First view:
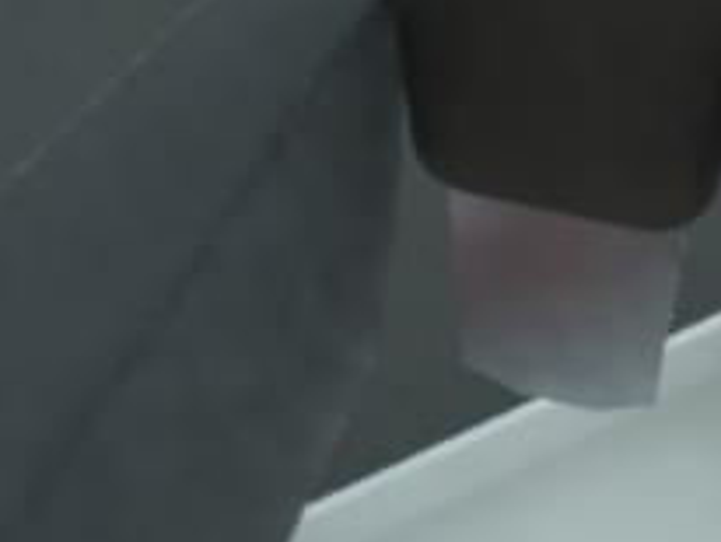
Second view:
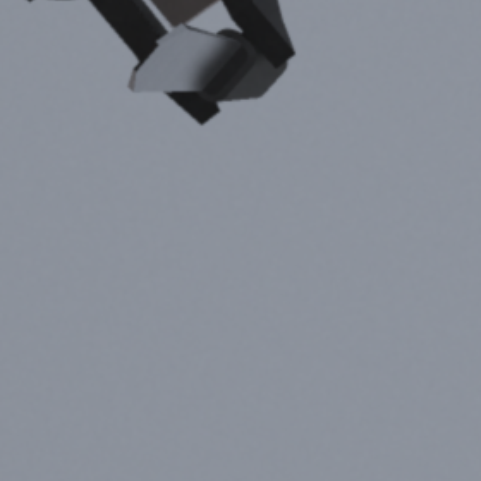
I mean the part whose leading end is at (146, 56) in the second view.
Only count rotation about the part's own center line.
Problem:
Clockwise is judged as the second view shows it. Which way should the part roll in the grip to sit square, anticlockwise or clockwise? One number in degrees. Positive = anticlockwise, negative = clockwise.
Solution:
-11
